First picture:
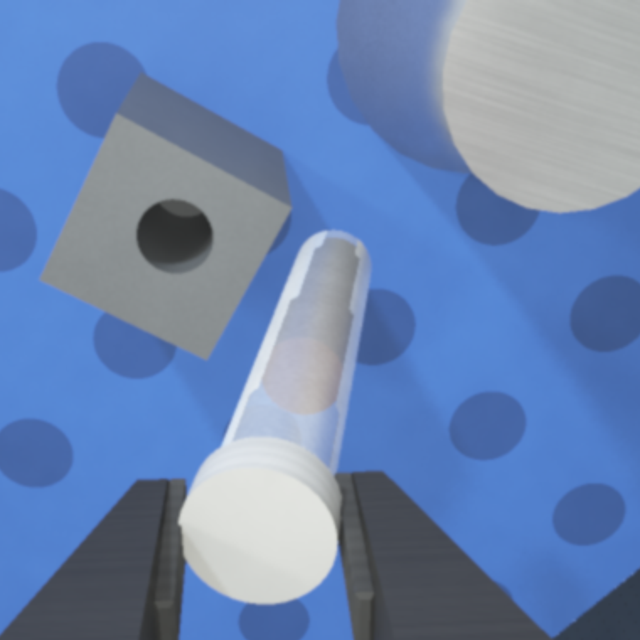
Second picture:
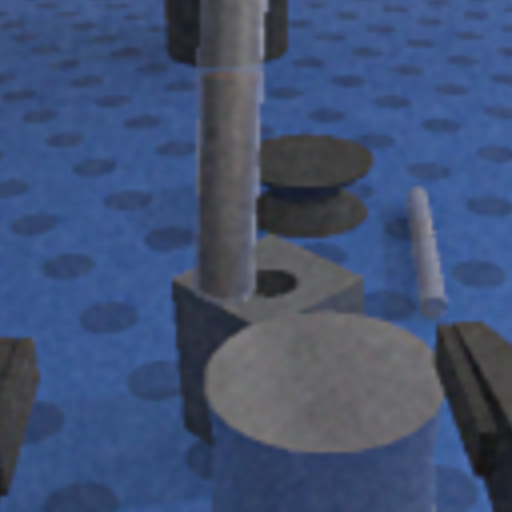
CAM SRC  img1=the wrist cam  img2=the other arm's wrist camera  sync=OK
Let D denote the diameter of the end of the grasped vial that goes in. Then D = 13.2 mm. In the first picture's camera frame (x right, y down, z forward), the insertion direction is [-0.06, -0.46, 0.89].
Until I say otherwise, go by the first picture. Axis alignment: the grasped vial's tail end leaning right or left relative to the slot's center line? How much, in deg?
left, 10°
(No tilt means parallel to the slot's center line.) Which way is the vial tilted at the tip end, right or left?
Right
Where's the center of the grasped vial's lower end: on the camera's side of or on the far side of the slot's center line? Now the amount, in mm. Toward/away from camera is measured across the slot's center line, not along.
far side, 2.0 mm
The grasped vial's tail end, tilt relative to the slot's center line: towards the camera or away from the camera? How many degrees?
towards, 1°
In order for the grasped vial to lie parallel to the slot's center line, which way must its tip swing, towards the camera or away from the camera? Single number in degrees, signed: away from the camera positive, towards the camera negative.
-1
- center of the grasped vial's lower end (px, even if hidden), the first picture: (334, 265)
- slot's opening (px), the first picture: (174, 237)
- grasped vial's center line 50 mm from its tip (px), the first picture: (301, 381)
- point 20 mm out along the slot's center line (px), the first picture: (168, 272)
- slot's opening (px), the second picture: (270, 282)
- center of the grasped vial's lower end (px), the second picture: (223, 293)
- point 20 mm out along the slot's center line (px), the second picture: (268, 211)
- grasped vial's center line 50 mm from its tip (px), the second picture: (230, 69)
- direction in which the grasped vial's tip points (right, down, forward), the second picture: [-0.05, 0.93, 0.36]
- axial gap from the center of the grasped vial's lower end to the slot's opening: 12.8 mm
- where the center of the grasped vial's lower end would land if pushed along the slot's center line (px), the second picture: (225, 341)
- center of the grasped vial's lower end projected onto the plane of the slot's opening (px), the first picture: (328, 243)
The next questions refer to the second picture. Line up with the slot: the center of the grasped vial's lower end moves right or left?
right
